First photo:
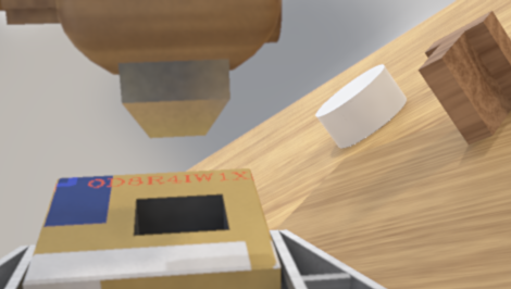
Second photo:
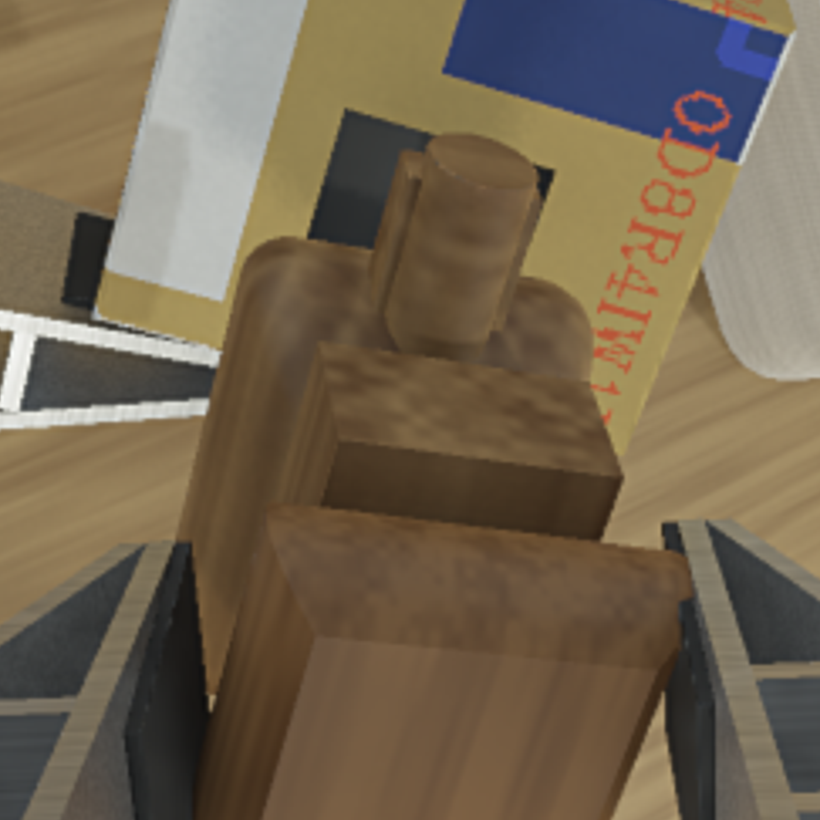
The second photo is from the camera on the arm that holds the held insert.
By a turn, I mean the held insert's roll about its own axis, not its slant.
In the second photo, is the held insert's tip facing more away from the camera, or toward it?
Away
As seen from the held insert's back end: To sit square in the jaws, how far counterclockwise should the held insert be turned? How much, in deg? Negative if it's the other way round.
18
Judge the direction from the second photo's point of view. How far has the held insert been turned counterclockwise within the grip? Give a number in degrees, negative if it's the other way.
-18
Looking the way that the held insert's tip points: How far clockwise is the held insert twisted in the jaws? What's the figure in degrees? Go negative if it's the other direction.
18
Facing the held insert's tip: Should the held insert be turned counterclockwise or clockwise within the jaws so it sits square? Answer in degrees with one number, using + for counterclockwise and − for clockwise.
-18
